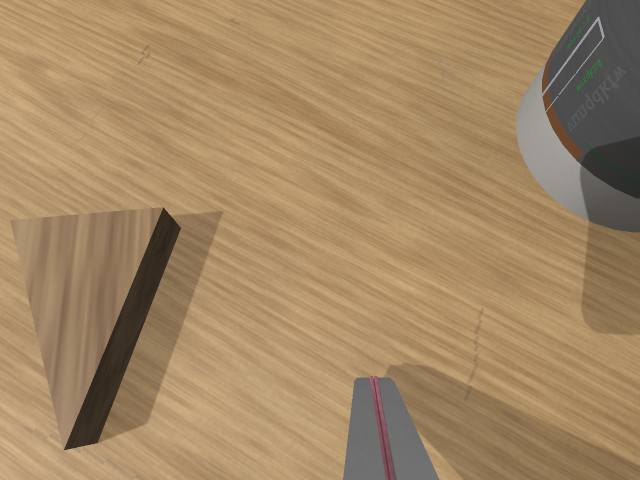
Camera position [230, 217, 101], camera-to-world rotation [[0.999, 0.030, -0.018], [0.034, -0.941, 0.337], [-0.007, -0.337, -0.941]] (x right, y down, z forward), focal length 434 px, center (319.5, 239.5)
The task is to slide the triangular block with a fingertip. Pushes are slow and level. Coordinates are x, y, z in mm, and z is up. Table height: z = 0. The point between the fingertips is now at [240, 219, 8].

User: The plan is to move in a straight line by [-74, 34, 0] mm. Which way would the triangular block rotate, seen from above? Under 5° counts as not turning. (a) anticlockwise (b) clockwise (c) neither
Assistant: a

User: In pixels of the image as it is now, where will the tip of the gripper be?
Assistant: [52, 218]

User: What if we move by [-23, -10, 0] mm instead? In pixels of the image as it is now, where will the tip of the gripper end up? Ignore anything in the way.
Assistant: [255, 437]

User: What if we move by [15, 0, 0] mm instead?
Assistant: [445, 388]
